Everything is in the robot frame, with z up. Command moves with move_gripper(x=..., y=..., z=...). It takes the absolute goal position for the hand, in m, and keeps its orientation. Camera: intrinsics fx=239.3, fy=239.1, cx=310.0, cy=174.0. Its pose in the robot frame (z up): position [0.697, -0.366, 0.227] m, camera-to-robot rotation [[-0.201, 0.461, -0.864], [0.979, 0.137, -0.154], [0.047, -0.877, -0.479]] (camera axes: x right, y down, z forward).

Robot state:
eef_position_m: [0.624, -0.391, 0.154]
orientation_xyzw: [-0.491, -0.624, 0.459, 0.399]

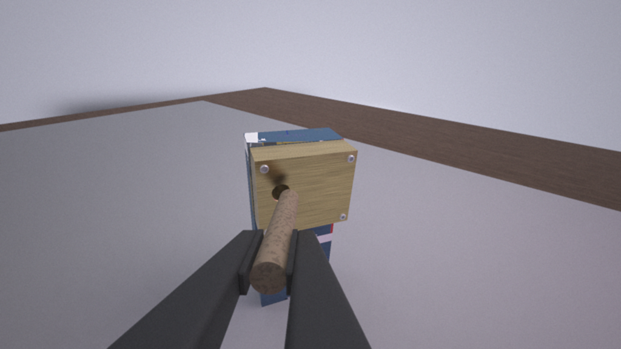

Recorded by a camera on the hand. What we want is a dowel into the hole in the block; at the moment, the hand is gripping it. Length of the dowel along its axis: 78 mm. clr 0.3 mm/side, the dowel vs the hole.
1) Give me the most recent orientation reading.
[-0.491, -0.624, 0.459, 0.399]
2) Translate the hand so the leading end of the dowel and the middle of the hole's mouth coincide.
move_gripper(x=0.615, y=-0.399, z=0.151)
